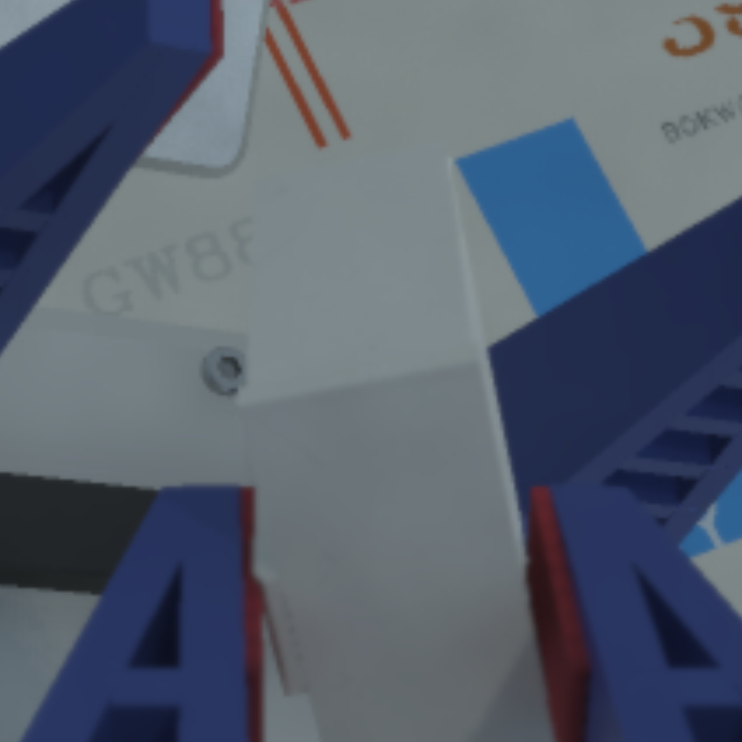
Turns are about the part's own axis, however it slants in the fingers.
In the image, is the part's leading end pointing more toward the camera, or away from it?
Away

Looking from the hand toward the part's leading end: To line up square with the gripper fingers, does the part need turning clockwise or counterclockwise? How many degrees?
13 degrees clockwise
